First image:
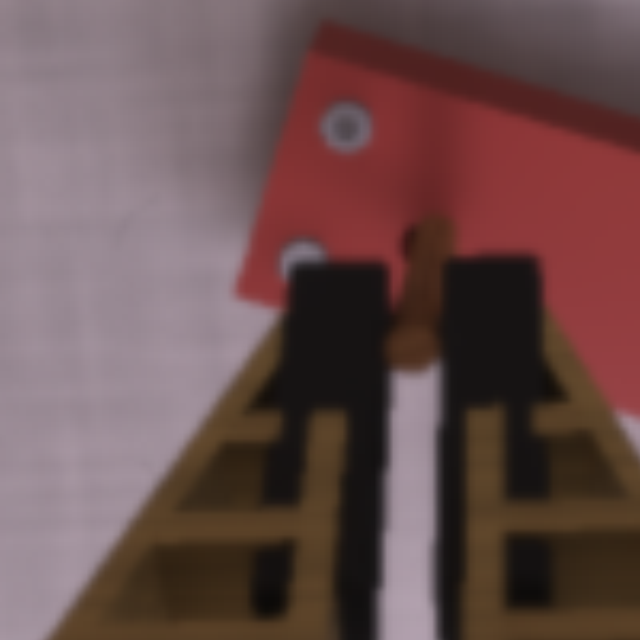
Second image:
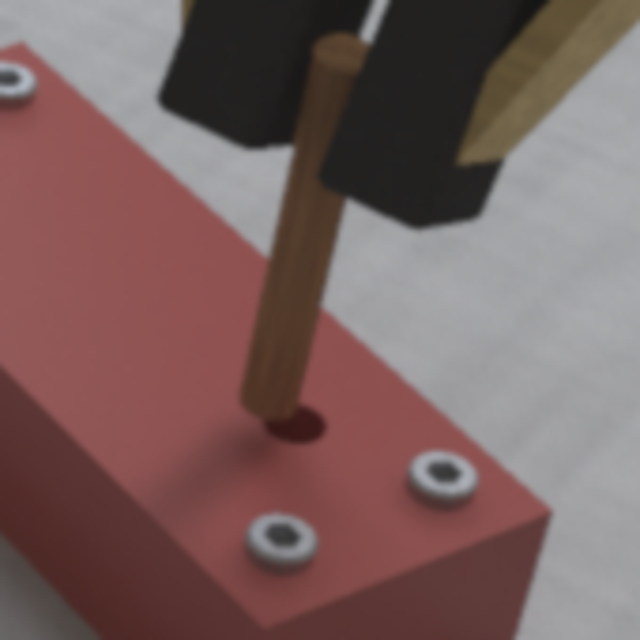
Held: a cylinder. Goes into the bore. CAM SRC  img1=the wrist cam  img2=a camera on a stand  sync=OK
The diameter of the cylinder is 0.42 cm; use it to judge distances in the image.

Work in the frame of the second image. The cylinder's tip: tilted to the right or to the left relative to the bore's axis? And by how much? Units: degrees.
0.9° left
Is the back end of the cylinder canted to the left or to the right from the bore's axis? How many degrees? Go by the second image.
0.9° right
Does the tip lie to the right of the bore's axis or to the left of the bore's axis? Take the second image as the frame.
Left
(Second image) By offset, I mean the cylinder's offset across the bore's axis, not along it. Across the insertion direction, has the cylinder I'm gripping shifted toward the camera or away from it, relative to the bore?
It has shifted toward the camera.
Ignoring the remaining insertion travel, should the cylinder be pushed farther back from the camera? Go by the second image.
Yes.
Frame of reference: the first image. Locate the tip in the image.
(436, 235)
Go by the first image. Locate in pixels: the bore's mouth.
(423, 246)
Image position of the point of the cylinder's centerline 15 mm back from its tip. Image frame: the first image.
(425, 290)
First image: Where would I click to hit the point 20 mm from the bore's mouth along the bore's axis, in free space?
(412, 325)
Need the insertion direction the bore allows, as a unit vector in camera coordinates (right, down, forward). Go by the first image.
[-0.01, -0.16, 0.99]
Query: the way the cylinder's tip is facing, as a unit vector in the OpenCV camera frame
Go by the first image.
[0.01, -0.15, 0.99]
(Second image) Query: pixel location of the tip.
(268, 400)
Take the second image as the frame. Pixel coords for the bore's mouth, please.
(294, 423)
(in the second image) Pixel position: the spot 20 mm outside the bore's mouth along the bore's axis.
(345, 189)
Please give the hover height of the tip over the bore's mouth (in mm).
2
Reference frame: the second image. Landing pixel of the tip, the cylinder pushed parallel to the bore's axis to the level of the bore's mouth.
(262, 426)
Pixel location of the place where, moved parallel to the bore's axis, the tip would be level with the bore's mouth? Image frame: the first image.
(437, 227)
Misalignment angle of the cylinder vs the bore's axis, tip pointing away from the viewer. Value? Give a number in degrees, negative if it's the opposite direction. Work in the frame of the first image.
0.7
